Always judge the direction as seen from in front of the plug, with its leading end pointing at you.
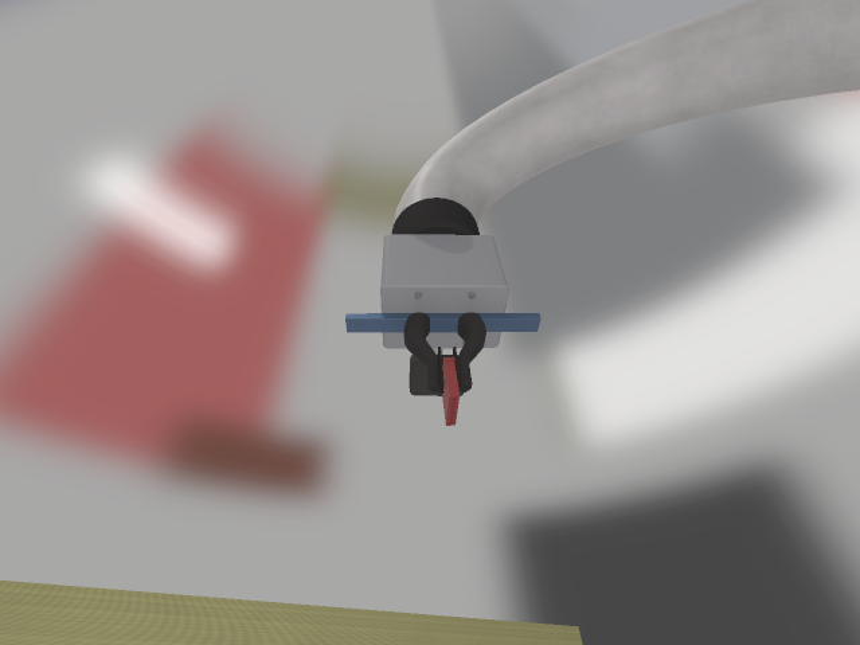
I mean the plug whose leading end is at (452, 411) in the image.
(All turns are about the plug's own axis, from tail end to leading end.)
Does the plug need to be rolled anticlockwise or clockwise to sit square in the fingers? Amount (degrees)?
Anticlockwise, 0.4°
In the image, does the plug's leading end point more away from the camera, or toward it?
Toward
